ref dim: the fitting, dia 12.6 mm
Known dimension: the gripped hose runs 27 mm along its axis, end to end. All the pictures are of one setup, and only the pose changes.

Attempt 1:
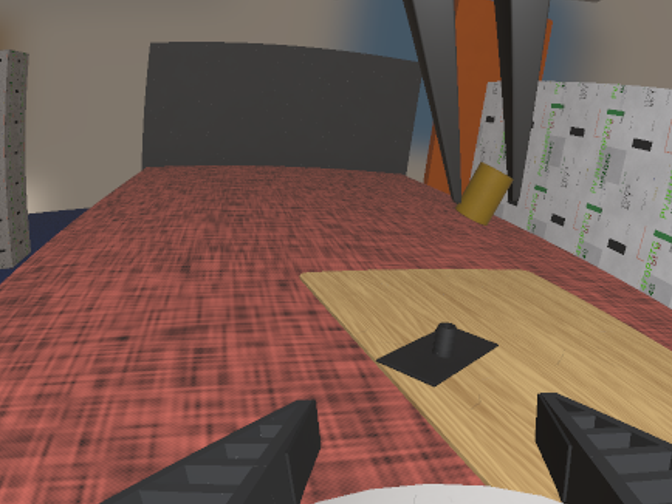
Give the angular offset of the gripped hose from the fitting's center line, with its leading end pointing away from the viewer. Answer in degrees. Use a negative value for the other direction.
0

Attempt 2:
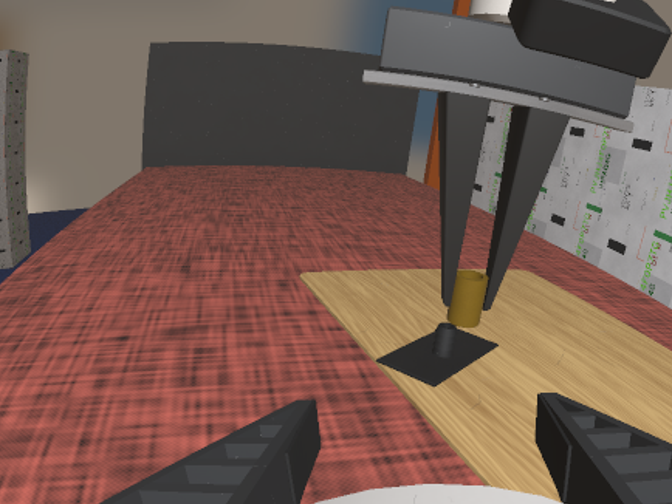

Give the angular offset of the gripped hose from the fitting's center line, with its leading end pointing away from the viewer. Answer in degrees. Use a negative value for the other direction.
2

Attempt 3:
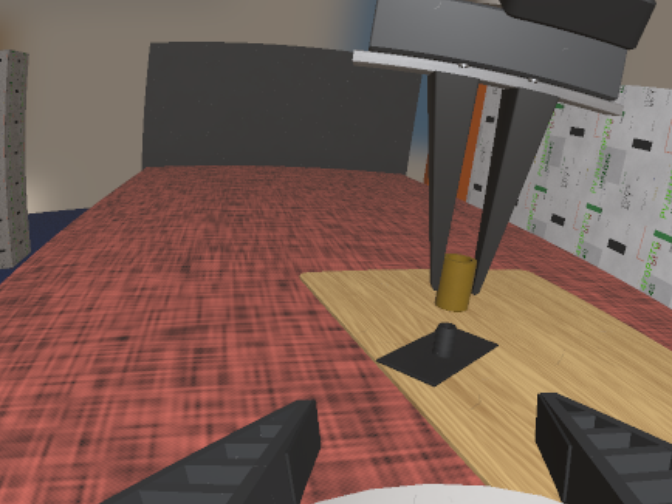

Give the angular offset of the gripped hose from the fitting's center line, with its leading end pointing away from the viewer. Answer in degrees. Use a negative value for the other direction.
0

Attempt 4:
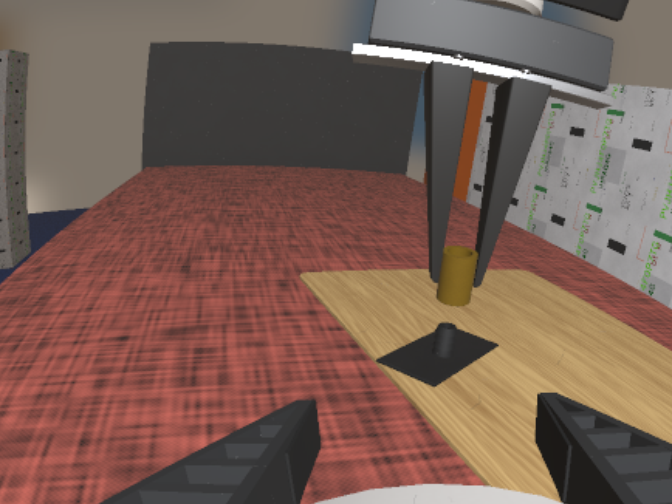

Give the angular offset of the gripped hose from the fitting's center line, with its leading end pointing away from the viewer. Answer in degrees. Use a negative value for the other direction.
7

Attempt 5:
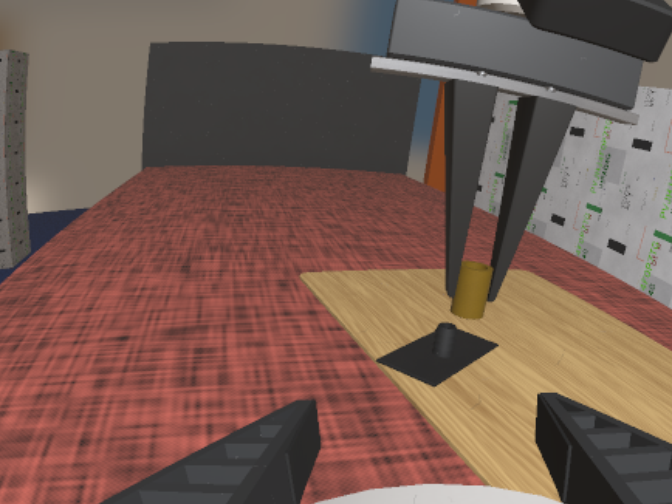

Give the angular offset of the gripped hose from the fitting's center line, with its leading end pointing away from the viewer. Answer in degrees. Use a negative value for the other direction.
0

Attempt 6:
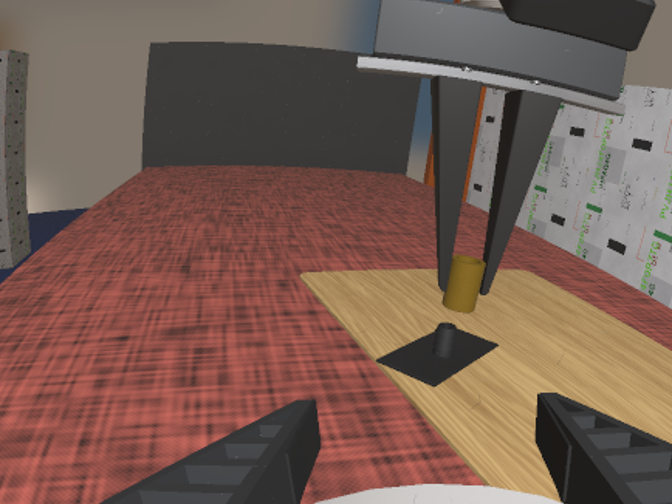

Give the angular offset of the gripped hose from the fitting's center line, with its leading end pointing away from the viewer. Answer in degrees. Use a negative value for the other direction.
0

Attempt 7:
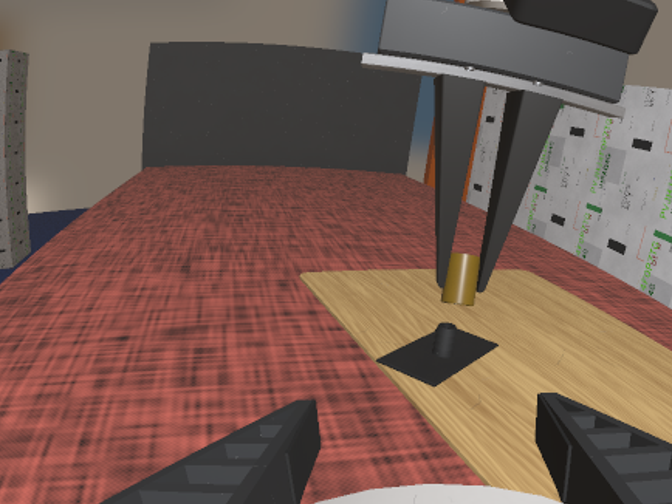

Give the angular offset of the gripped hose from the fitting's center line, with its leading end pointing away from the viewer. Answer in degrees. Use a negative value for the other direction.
-20
